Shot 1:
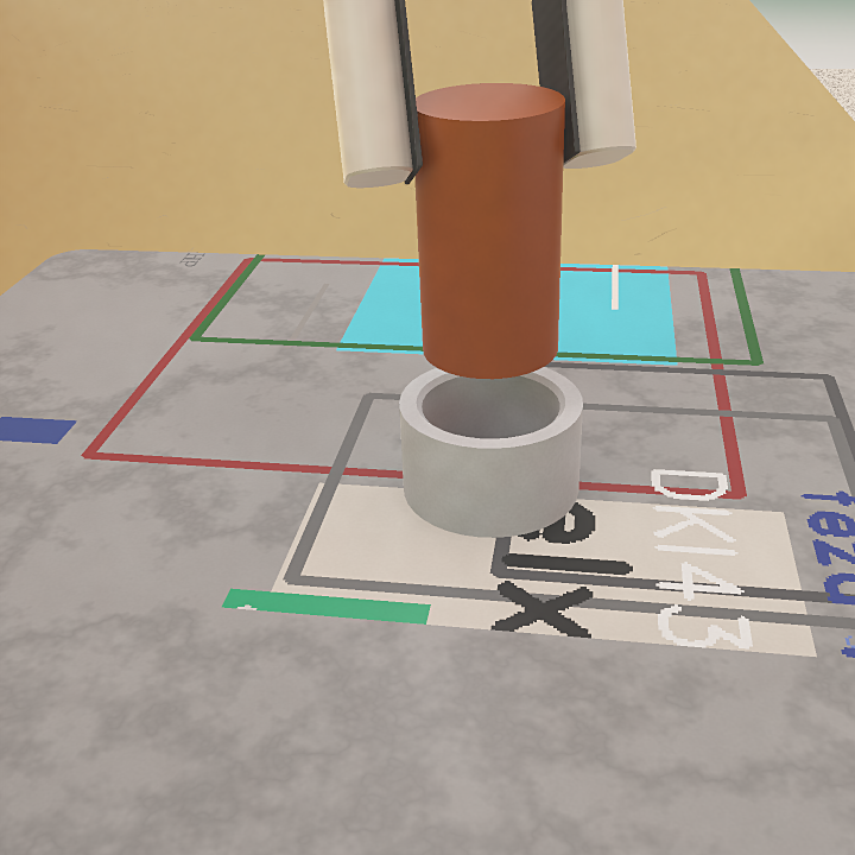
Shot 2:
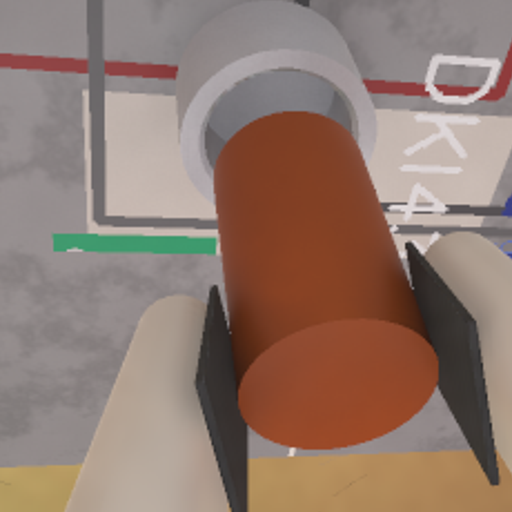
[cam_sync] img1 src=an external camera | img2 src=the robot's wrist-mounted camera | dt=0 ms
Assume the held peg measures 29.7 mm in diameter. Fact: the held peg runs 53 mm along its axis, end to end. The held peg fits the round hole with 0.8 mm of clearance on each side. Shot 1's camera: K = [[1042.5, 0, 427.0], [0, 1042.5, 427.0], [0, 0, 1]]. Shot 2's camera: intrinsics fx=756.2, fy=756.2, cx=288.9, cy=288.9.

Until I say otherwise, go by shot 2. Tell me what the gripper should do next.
It's lined up and straight, so push it straight in.
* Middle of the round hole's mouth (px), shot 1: (490,400)
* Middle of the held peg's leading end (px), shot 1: (490,347)
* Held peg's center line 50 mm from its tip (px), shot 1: (488,117)
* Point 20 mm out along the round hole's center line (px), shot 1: (490,319)
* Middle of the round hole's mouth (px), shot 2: (280,142)
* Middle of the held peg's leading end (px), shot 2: (289,177)
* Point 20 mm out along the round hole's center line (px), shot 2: (294,200)
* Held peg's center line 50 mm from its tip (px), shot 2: (335,373)
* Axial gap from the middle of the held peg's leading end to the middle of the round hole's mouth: 13.2 mm
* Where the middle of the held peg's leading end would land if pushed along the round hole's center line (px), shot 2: (279,141)
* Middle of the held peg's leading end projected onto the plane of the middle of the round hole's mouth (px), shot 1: (490,399)
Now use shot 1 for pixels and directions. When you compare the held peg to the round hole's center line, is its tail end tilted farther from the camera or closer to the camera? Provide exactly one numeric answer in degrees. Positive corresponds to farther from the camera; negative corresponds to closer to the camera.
0
